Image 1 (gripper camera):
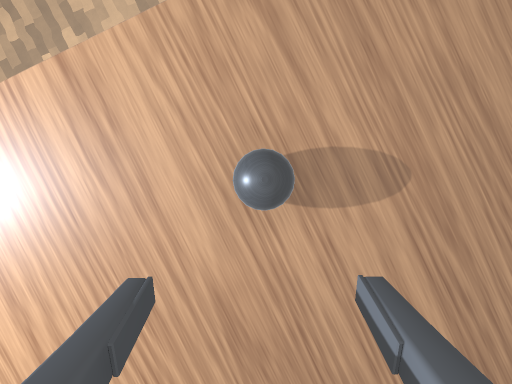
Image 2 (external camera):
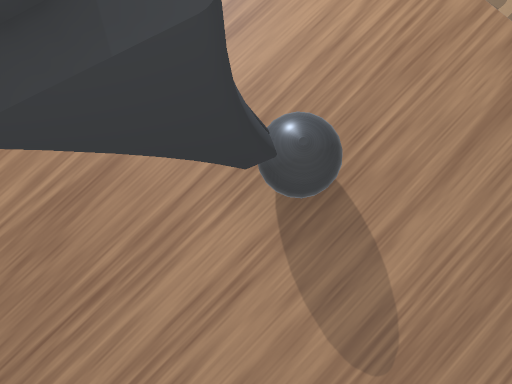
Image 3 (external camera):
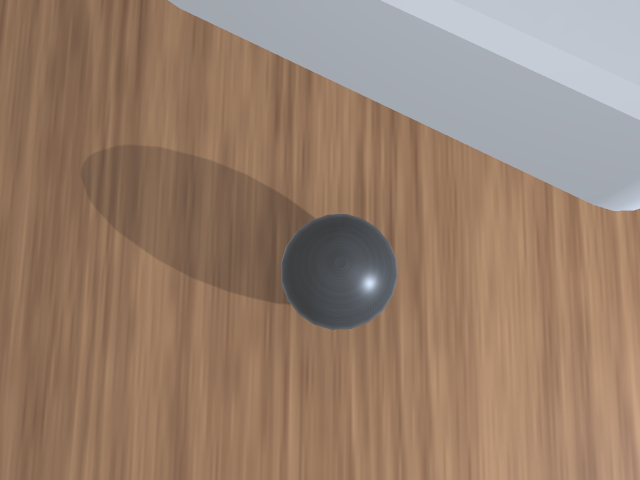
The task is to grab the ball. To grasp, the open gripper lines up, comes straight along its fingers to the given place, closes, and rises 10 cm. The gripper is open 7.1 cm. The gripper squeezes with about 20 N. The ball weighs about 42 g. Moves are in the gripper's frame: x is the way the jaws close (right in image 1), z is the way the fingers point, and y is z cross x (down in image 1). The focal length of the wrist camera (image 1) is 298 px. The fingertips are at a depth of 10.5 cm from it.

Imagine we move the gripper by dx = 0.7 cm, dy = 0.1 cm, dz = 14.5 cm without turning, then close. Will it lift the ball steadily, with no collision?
Yes.
